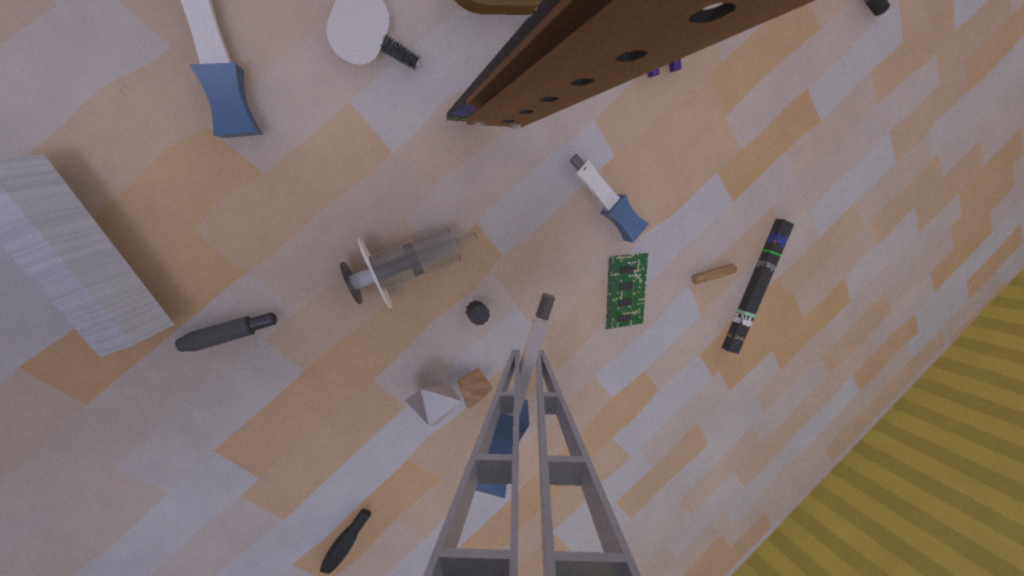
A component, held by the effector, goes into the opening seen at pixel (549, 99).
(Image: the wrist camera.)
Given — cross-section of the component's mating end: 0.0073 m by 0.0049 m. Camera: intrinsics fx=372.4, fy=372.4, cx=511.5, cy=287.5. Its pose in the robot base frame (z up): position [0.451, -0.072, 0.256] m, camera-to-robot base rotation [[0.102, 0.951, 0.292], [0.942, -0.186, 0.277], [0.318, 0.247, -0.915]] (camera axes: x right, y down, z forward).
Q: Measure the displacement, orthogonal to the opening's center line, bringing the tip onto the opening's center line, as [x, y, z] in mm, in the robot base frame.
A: [0.3, 3.0, -10.8]
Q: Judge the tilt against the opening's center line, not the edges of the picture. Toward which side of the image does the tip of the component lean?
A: Right
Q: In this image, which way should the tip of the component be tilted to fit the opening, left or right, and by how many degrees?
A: Left, 16 degrees
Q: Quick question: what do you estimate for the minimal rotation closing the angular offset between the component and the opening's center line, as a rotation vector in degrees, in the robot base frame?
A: [0, -1, 17]
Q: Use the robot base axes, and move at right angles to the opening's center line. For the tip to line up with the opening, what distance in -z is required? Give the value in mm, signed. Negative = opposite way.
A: +10.8
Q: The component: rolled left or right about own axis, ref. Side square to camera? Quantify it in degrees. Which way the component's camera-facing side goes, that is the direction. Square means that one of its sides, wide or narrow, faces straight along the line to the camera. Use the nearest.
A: Right, 8°
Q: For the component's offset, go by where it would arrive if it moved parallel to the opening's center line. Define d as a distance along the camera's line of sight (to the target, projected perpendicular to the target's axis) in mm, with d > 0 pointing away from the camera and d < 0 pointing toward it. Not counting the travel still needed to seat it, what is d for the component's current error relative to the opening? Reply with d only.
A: -11.1
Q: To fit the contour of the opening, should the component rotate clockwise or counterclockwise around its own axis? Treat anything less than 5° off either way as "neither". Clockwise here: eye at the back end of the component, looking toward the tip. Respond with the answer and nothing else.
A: Clockwise
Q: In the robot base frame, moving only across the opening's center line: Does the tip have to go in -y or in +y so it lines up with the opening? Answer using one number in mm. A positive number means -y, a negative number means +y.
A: -3.0
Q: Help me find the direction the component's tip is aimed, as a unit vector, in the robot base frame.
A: [-0.92, 0.39, 0.02]
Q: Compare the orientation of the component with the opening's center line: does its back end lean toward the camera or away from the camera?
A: Toward
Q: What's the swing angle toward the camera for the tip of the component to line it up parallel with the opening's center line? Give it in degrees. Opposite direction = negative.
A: +6
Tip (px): [548, 295]
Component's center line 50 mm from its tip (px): [511, 413]
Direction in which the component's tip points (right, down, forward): [0.28, -0.94, -0.18]
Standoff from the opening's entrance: 69.2 mm
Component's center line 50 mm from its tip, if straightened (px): [545, 412]
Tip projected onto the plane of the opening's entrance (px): [554, 91]
